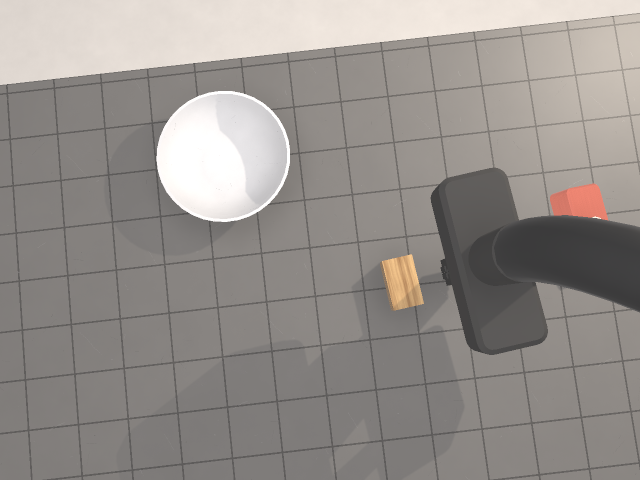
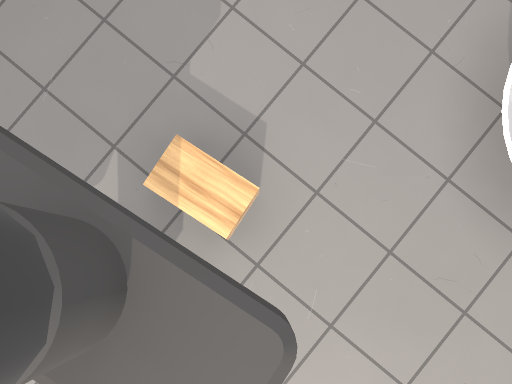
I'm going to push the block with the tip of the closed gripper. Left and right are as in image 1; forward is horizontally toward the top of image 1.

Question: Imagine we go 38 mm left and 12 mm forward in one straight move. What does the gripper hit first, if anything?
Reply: The block
